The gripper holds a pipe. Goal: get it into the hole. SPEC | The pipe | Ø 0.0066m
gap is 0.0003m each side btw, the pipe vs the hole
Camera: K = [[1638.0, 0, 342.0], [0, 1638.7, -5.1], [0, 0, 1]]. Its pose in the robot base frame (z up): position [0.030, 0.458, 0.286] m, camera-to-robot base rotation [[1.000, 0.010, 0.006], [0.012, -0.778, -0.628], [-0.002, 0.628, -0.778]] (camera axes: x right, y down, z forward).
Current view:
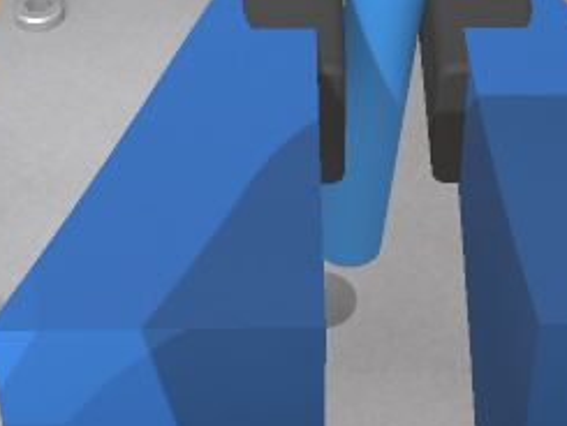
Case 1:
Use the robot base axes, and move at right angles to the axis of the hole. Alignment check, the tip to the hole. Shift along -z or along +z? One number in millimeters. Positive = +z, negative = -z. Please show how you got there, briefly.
Move right ≈ -2.5 mm, along [1.00, 0.00, 0.00]
Move farther from the camera ≈ -1.5 mm, along [0.00, 0.00, -1.00]
z: -2.5 × 0.0 + -1.5 × -1.0 = 1.5 mm
So: 1.5
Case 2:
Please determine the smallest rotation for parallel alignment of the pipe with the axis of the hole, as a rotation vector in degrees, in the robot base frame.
[0, 0, 5]
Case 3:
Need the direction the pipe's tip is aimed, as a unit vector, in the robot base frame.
[-0.09, -1.00, 0.00]
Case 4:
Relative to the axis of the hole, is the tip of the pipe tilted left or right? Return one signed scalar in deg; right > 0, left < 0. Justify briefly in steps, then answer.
Tip at (346, 241)
20 mm back along its center line: (370, 87)
If it were straight, that would be at (349, 86)
The difference has a component of 20.9 px right
At about 11.33 px/mm, that's 20.9 / 11.33 = 1.8 mm
Its rear end leans asin(1.8 / 20) = 5° that way, so its tip points left
So: -5
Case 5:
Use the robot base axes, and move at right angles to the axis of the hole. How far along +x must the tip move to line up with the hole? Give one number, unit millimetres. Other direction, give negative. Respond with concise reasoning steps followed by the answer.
Move right ≈ -2.5 mm, along [1.00, 0.00, 0.00]
Move farther from the camera ≈ -1.5 mm, along [0.00, 0.00, -1.00]
x: -2.5 × 1.0 + -1.5 × 0.0 = -2.5 mm
So: -2.5
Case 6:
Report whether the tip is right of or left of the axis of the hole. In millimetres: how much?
Right, 2.5 mm
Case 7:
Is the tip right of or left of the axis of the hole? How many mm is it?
Right, 2.5 mm
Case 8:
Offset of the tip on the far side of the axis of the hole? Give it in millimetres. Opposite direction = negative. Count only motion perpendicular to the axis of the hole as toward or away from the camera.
1.5
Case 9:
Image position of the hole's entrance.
(319, 299)
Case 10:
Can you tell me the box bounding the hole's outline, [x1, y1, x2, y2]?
[282, 271, 356, 328]
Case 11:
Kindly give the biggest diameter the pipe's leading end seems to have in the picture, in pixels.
69 px
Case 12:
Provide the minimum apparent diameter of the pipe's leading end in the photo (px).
51 px
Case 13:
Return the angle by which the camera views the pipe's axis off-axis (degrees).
43°
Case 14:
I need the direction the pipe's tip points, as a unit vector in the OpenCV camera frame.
[-0.10, 0.77, 0.63]
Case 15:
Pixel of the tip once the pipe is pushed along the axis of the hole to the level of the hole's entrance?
(345, 288)
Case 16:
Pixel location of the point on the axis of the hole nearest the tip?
(320, 252)
